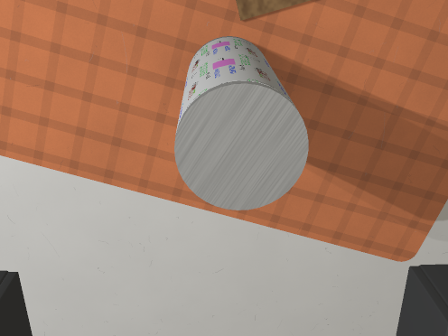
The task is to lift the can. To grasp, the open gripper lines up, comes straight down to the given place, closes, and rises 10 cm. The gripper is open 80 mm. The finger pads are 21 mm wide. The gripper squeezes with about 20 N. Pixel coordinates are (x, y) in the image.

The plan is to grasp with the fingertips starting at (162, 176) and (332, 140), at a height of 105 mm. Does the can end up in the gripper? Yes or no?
Yes
